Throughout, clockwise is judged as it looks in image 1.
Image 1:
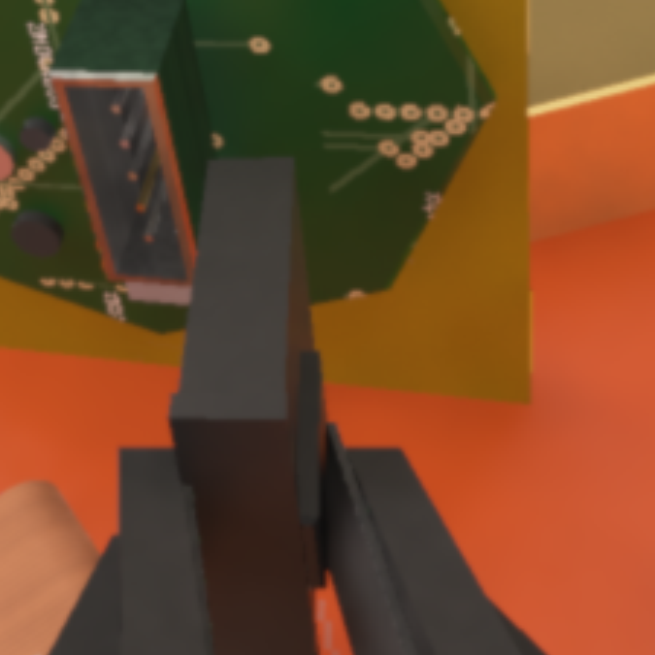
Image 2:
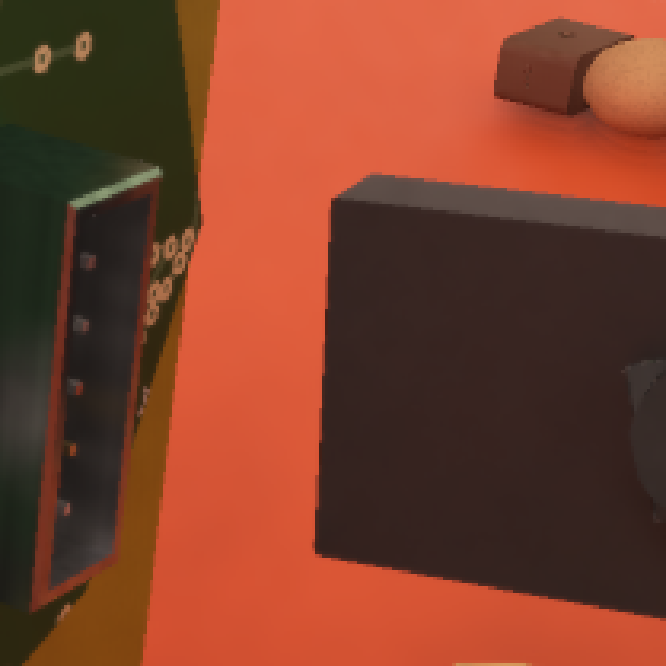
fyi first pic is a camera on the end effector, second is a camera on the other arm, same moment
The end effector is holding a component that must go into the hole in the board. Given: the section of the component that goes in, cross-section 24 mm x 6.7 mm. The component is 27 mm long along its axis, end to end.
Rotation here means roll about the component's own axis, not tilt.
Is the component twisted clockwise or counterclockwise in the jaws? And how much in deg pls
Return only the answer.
10° counterclockwise

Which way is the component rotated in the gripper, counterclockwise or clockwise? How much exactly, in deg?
10° counterclockwise
